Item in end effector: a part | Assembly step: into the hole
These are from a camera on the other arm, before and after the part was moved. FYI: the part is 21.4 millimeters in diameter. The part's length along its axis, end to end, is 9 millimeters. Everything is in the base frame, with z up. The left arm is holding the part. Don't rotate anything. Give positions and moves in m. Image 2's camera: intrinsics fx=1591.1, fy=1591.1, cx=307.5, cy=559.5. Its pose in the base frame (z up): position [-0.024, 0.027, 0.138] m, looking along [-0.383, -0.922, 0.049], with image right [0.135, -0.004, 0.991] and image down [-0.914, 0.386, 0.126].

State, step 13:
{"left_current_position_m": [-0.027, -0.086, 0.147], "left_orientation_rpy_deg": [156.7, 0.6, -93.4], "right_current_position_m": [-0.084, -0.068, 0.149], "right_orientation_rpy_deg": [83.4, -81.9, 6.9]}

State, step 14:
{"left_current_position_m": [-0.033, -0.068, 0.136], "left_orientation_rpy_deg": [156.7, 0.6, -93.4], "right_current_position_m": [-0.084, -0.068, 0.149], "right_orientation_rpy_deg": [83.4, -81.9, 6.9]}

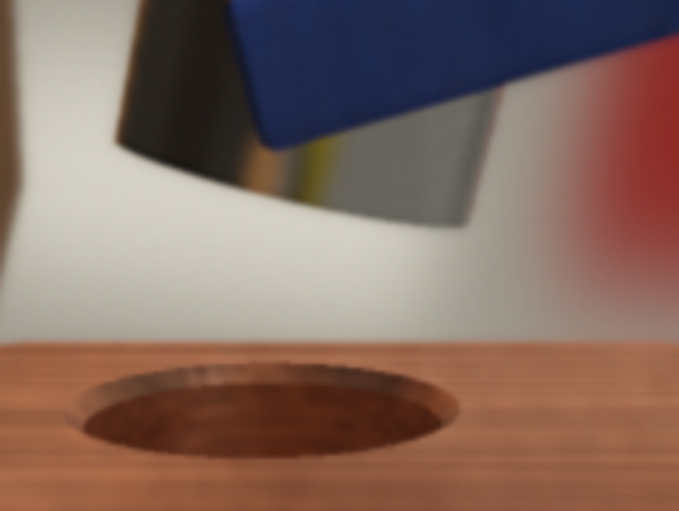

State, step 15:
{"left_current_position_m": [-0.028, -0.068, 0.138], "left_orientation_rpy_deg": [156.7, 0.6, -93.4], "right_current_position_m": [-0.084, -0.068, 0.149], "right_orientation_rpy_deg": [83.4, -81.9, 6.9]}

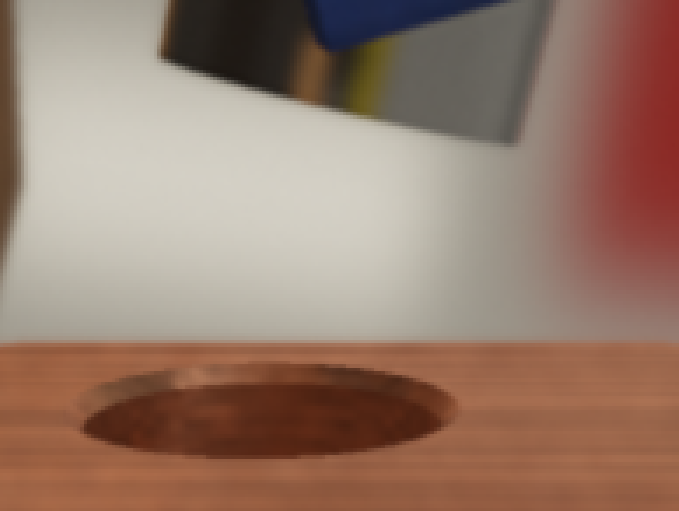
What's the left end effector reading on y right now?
-0.068 m
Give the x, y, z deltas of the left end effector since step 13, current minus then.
[-0.001, 0.018, -0.009]
